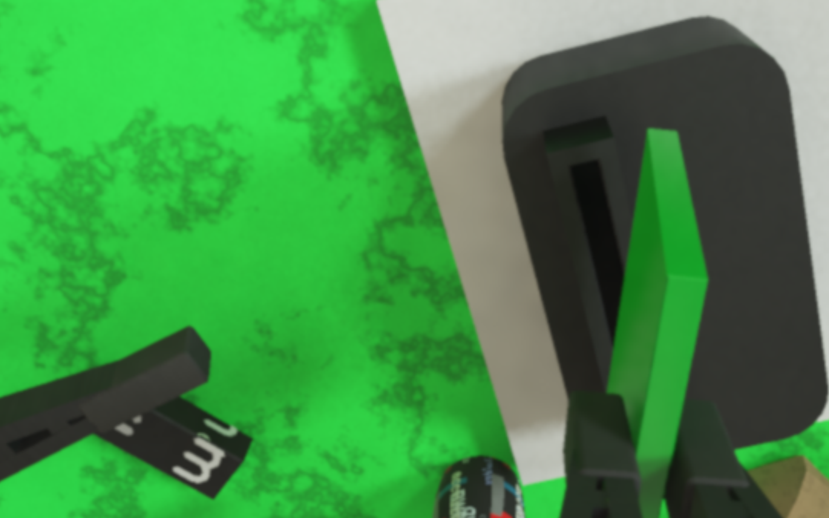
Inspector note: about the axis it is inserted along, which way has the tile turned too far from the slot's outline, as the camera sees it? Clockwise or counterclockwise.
clockwise

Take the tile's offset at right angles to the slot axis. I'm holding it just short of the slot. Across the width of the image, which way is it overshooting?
To the right.

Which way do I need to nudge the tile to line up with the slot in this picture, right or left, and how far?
Left, 3 mm

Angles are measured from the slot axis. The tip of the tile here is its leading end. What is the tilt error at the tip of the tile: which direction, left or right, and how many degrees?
Right, 6°

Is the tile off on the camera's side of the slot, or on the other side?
the camera's side

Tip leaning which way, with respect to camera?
Toward the camera.

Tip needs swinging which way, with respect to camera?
Away from the camera.
